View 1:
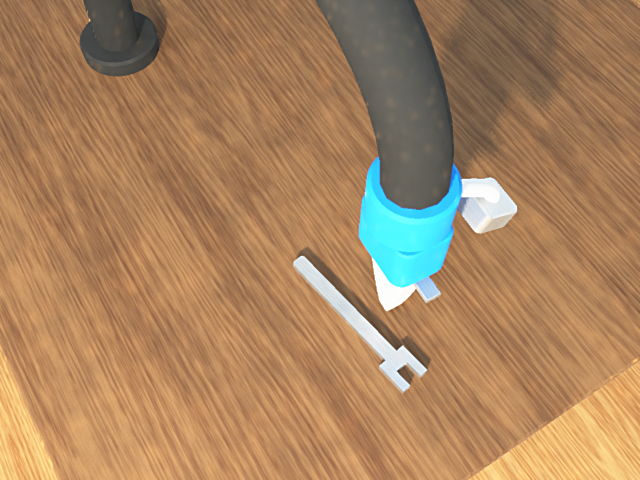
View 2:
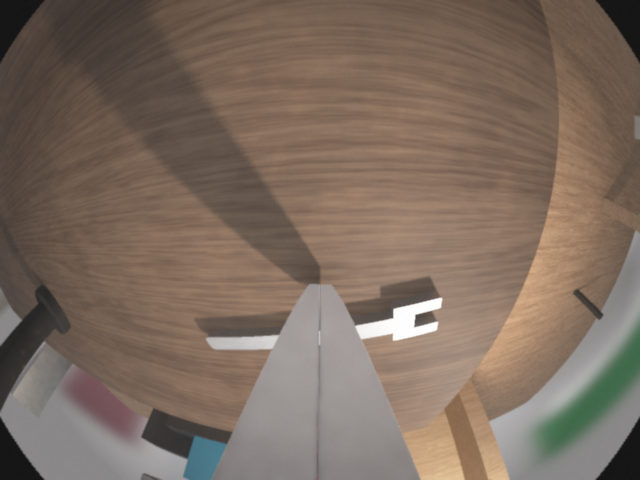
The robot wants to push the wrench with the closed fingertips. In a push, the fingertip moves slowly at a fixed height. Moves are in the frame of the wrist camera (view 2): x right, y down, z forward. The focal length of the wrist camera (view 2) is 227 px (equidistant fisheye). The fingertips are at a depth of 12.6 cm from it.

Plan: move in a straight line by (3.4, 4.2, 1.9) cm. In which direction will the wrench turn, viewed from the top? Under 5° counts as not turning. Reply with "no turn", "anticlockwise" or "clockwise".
clockwise
